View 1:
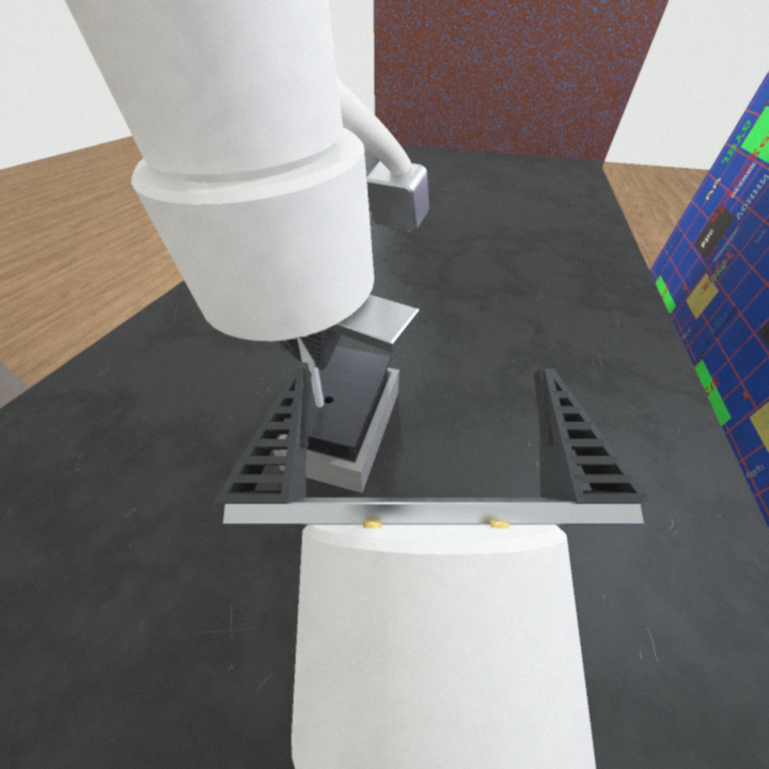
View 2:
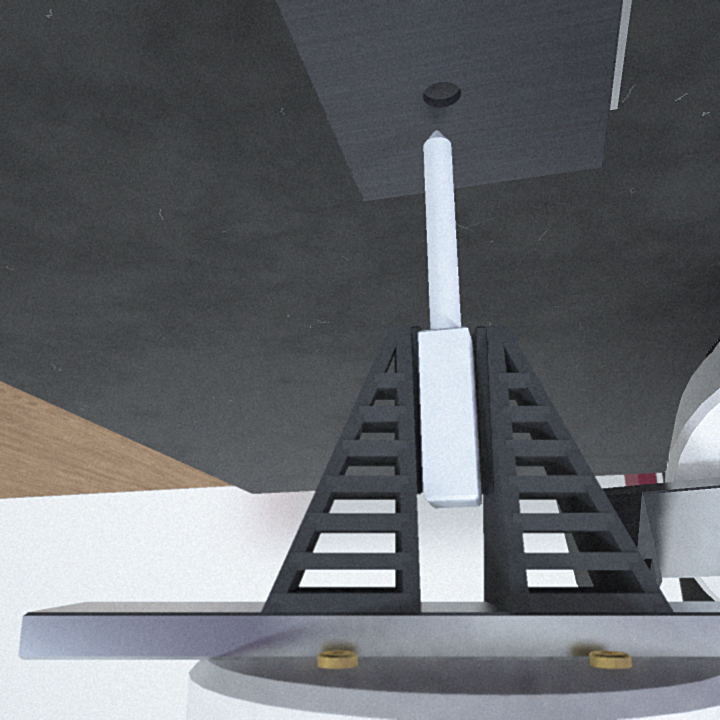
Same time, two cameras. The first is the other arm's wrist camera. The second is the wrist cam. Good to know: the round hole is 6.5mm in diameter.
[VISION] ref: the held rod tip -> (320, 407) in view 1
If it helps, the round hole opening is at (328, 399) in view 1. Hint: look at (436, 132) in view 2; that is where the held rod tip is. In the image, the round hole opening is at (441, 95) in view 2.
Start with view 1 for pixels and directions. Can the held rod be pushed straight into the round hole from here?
No. Shift the held rod 6.0 mm right and 6.1 mm away from the camera. Then push it straight in.
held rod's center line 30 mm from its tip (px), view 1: (314, 372)
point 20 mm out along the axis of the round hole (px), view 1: (325, 378)
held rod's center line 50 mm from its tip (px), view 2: (449, 398)
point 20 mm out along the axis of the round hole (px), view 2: (448, 198)
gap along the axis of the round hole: 1.2 mm
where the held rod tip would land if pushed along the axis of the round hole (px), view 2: (436, 126)
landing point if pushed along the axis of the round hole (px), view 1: (320, 408)
